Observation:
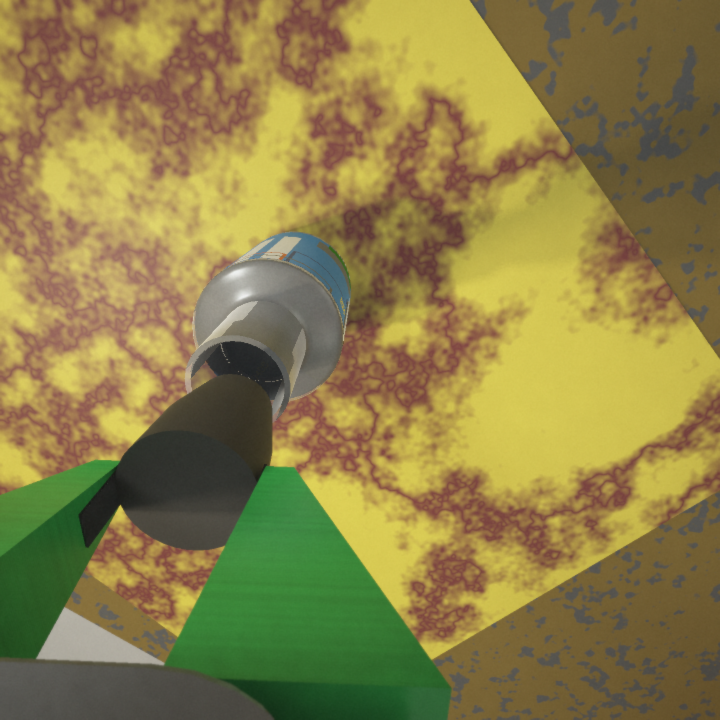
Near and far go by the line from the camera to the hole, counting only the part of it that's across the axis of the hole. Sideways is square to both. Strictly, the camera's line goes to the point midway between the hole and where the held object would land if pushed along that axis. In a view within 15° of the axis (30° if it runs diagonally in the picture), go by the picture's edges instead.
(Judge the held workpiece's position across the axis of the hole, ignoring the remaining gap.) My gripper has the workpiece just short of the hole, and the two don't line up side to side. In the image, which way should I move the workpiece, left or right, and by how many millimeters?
Left, 3 mm

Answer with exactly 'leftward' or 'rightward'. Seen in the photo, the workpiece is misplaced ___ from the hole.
rightward
